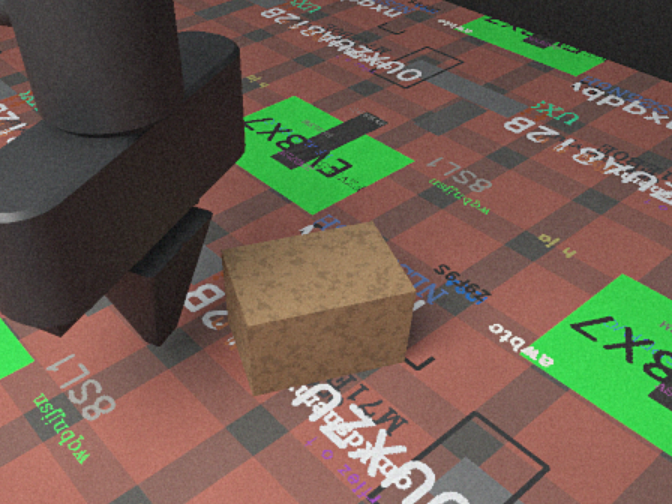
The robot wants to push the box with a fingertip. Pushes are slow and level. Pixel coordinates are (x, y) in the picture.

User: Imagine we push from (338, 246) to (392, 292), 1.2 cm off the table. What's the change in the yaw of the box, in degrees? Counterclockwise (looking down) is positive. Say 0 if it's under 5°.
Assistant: -37
